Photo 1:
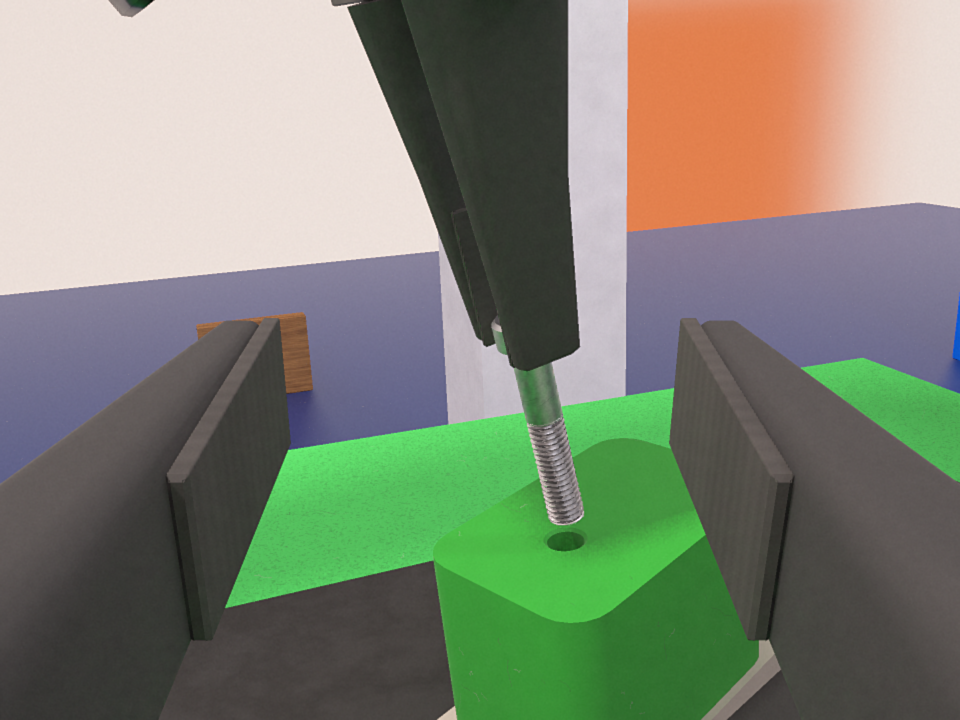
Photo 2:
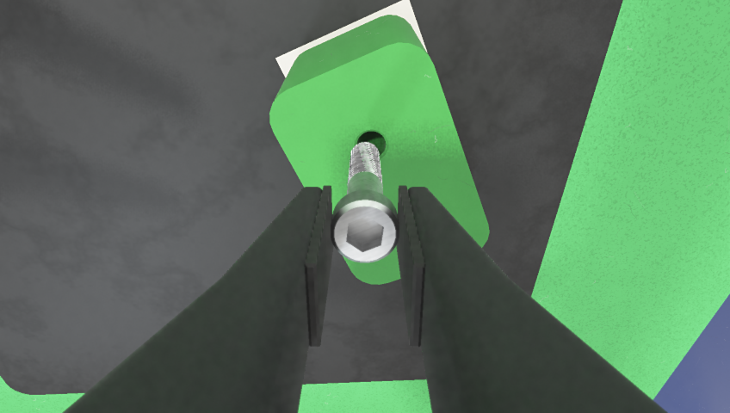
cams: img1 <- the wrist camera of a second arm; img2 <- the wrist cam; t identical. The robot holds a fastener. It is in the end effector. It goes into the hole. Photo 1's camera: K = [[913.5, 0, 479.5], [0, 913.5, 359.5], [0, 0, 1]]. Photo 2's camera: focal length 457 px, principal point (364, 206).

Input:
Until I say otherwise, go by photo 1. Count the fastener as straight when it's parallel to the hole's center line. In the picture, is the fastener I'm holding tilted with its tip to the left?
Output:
No

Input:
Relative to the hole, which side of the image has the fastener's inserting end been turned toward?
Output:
Right
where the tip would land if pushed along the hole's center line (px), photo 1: (569, 543)
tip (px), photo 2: (364, 155)
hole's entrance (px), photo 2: (371, 145)
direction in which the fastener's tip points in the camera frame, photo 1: [0.22, 0.89, 0.40]
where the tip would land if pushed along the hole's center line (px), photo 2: (364, 145)
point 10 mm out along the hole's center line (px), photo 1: (562, 507)
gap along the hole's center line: 8.6 mm
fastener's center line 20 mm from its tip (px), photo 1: (552, 453)
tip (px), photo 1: (566, 516)

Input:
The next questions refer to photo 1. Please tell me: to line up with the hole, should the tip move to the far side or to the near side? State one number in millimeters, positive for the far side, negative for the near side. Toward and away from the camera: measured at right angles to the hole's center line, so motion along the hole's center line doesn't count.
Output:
2.2

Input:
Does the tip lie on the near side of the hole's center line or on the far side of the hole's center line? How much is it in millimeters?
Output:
2.2 mm to the near side
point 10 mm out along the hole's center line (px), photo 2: (372, 157)
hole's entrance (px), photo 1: (565, 539)

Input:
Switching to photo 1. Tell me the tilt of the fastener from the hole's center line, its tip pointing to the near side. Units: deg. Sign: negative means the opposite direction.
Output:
-4

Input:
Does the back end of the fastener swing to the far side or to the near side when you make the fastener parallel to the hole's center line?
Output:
far side
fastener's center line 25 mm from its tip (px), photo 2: (364, 180)

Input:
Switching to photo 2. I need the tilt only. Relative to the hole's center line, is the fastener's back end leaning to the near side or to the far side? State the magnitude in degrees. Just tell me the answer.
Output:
8 deg to the near side

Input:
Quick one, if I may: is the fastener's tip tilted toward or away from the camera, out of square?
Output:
Away
